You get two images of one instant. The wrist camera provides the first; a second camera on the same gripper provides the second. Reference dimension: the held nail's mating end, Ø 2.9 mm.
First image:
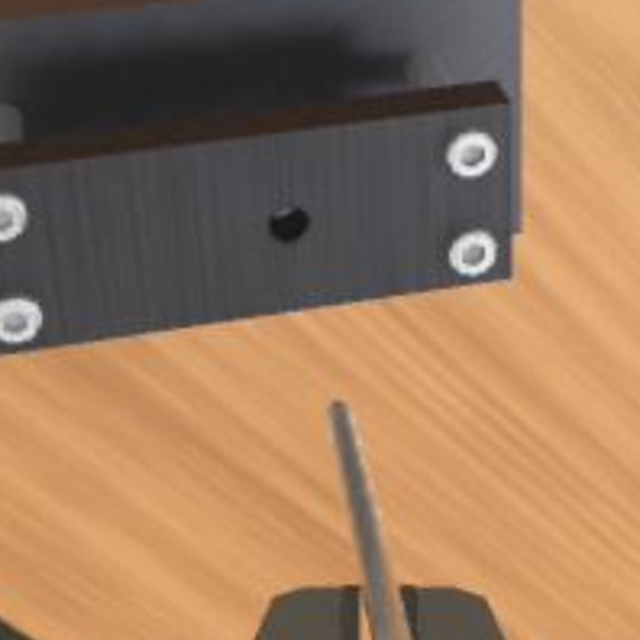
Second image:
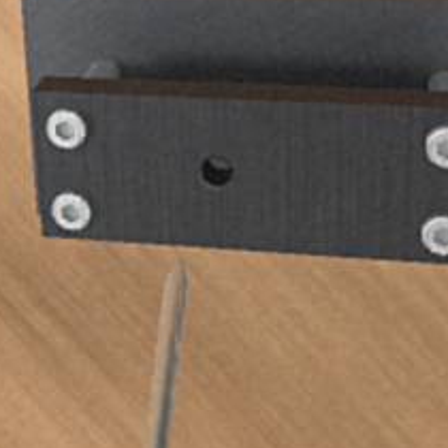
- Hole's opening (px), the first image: [288, 226]
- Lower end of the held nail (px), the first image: [335, 400]
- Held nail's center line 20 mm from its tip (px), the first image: [354, 479]
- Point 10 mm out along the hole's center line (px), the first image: [302, 270]
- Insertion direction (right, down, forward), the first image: [-0.19, -0.37, 0.91]
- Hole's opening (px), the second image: [215, 173]
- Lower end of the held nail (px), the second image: [179, 258]
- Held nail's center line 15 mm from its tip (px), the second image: [168, 351]
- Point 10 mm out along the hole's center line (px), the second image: [205, 203]
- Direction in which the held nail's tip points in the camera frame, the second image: [0.12, -0.59, 0.80]
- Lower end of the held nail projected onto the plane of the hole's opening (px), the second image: [216, 157]
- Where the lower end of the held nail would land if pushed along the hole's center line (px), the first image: [288, 246]
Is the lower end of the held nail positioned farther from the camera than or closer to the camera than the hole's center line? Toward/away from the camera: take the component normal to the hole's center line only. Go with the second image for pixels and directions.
Closer
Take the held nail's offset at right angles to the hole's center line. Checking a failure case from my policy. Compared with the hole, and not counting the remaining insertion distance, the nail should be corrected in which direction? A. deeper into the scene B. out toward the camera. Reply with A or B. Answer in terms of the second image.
A
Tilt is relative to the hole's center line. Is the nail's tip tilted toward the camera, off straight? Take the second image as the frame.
Yes.
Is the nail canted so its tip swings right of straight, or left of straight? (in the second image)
Left
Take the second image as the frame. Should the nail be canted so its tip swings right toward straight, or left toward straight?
Right
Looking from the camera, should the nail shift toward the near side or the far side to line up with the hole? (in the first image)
Near side
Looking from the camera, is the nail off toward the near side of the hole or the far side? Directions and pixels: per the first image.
Far side
